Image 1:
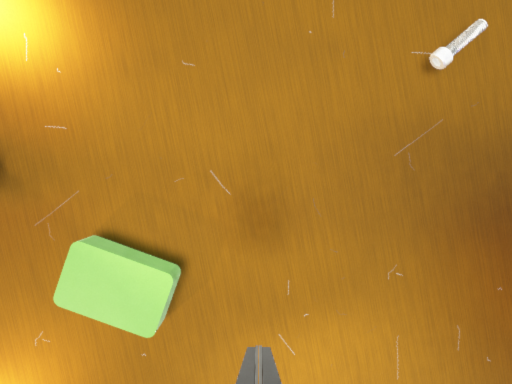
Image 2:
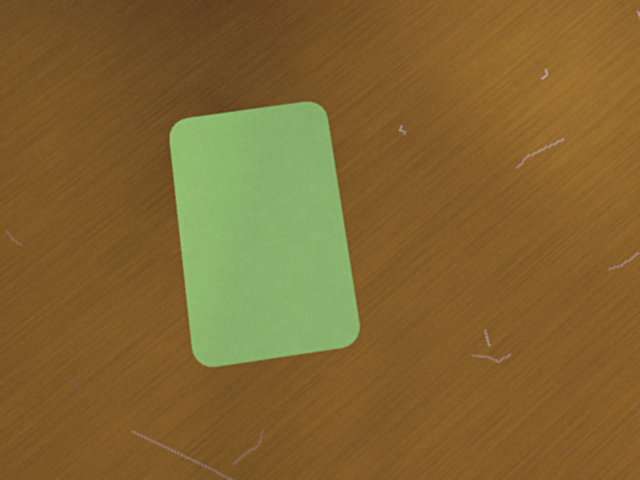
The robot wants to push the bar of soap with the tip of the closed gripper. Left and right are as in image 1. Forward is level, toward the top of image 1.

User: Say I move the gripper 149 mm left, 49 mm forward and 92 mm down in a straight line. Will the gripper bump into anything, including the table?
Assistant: No
